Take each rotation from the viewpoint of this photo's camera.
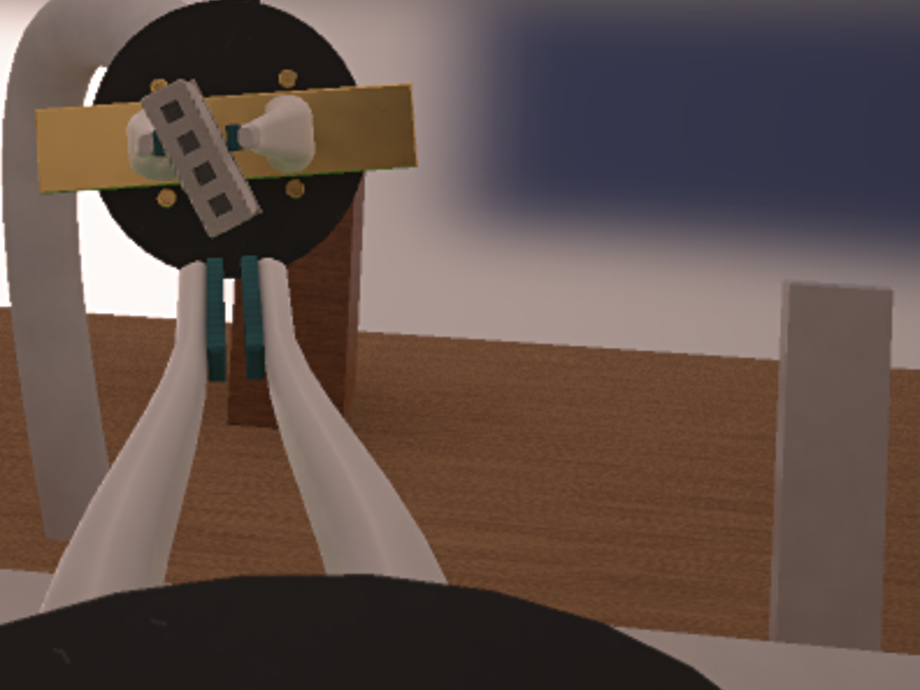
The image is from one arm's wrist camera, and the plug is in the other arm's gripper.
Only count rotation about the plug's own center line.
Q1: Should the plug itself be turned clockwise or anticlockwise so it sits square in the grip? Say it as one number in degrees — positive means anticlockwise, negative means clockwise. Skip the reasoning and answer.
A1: -23
